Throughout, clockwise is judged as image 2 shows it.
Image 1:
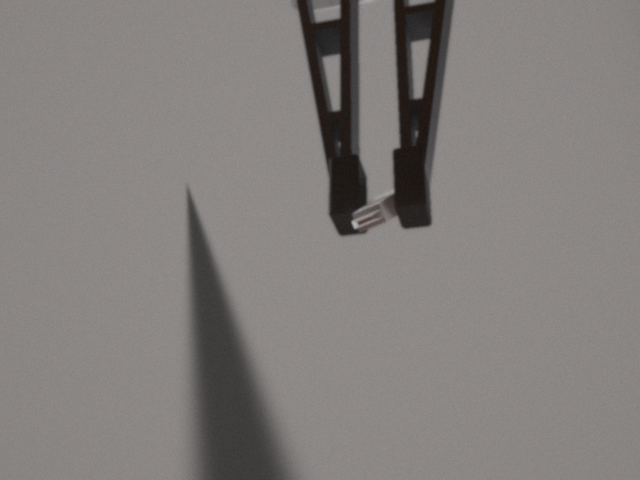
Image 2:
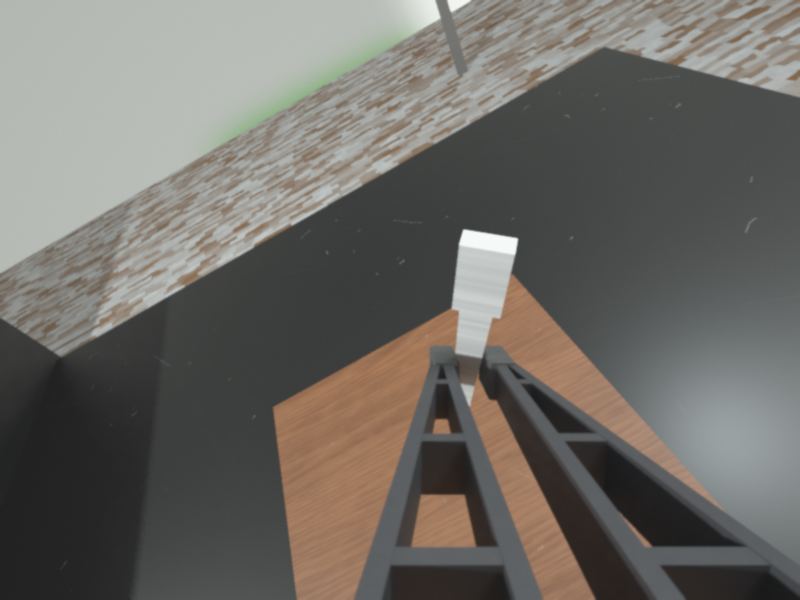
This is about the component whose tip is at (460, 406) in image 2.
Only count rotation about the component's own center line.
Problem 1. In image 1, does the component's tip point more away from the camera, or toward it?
Toward

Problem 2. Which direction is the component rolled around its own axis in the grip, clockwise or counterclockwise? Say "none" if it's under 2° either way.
Clockwise
